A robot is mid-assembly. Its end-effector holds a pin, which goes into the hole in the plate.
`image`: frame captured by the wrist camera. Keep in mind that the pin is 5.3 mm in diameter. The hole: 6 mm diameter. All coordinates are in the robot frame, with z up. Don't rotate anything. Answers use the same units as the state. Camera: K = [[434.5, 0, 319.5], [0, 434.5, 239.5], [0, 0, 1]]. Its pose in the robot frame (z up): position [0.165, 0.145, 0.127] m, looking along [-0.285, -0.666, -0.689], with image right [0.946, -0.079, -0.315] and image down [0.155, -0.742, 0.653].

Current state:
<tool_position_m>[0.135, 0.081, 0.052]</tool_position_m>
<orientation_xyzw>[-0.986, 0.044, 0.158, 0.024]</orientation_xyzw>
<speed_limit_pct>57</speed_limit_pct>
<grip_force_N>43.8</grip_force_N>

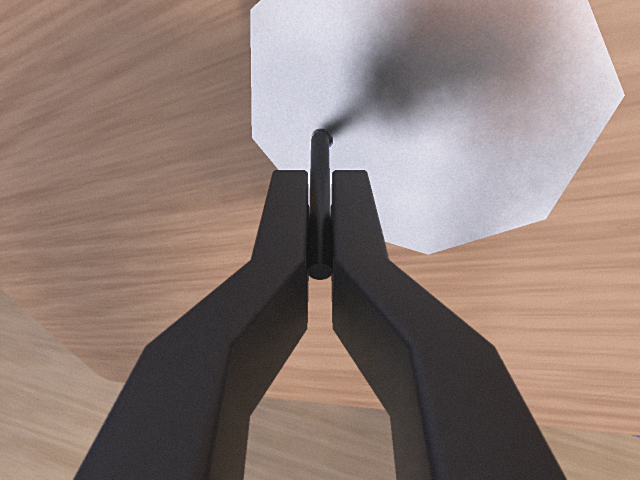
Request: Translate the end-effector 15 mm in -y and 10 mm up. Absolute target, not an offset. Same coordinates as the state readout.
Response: [0.135, 0.066, 0.062]
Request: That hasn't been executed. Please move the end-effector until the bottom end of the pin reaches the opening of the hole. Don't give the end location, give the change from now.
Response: [0.000, -0.001, -0.002]
